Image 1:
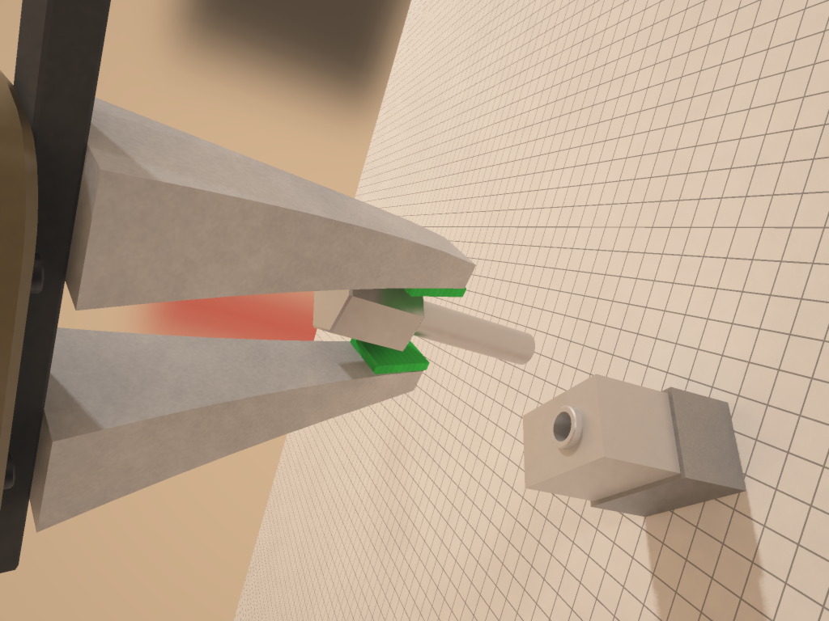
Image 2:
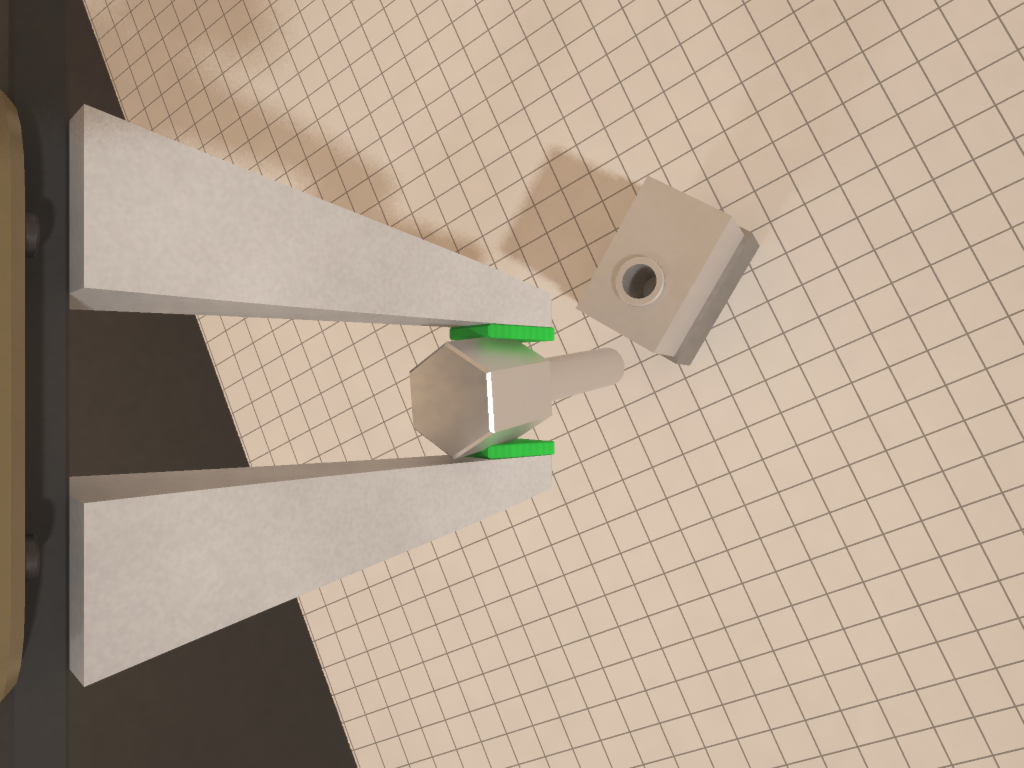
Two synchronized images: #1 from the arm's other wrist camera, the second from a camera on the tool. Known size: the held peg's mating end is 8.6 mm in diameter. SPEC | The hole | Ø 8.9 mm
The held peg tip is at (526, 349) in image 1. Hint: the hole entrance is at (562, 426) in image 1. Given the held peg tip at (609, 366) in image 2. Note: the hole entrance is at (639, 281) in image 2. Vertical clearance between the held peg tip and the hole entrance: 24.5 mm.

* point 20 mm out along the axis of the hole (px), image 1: (503, 412)
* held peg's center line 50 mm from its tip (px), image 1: (363, 301)
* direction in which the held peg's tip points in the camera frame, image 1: [0.82, 0.25, 0.52]
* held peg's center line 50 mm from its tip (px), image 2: (478, 394)
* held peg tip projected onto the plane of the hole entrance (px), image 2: (635, 368)
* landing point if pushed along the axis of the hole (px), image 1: (601, 370)
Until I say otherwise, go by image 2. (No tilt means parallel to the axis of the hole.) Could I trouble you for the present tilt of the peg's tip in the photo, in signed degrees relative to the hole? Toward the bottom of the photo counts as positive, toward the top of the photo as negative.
-7°
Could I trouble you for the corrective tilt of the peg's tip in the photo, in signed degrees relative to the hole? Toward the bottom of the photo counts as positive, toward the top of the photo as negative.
+7°
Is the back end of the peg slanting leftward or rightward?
It slants leftward.
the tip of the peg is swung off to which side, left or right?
right
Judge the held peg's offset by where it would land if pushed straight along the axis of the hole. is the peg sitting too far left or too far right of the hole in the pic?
too far left
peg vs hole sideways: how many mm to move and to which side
1.0 mm, right
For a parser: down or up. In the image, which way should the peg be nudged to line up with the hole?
up
